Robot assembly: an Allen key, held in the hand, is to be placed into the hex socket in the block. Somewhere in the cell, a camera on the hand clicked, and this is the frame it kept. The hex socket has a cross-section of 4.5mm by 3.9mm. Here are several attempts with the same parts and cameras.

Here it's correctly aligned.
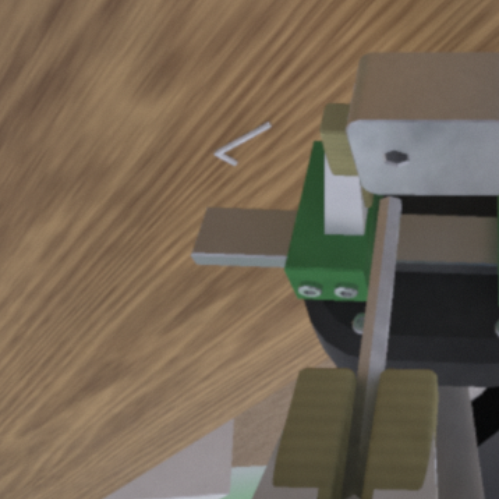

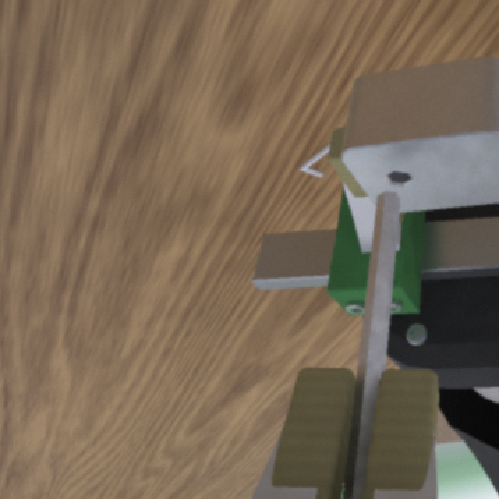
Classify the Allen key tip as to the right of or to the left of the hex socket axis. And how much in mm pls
1.4 mm left
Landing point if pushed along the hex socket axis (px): (392, 168)
